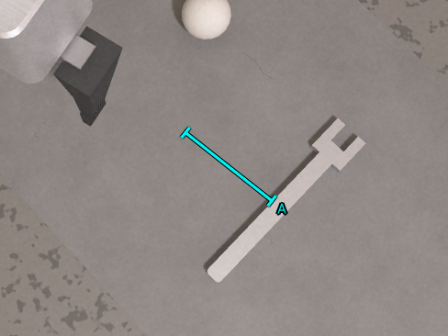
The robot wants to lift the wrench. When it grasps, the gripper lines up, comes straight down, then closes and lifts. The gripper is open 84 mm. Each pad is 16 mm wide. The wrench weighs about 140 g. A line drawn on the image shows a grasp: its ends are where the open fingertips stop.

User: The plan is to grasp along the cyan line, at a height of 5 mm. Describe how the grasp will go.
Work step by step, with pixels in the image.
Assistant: Open fingertips: [185, 132] and [271, 200]
Way in: a finger hits the wrench at [271, 213].
Answer: A finger hits the wrench on the way in.
